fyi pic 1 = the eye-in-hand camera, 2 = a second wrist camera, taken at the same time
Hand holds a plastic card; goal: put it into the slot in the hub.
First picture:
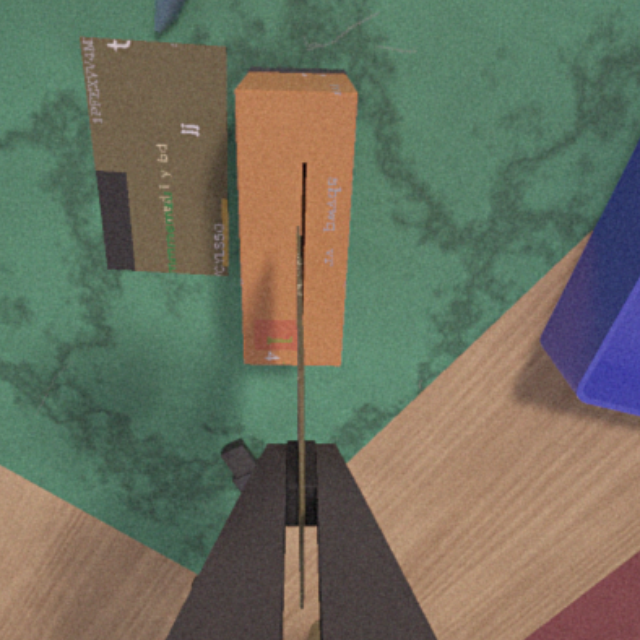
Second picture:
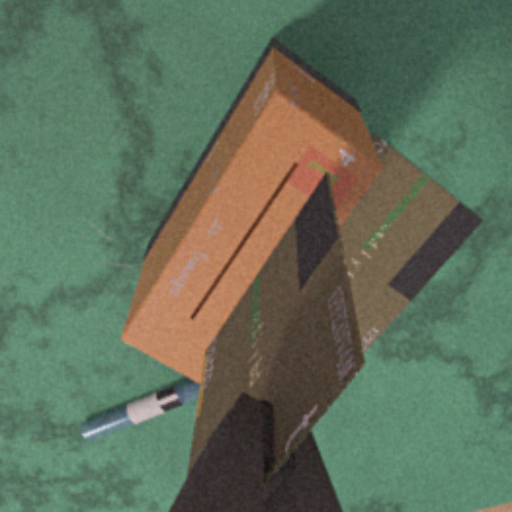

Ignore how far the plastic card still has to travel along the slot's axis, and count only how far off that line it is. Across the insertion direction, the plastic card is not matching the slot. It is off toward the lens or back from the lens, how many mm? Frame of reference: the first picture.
Back from the lens, 9.3 mm.
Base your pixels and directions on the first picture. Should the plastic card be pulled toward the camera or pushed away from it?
pulled
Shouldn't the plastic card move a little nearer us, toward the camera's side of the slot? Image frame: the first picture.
Yes
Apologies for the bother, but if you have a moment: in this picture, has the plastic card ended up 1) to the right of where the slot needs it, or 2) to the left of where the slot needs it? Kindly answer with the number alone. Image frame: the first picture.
2
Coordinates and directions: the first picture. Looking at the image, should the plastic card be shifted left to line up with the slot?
No
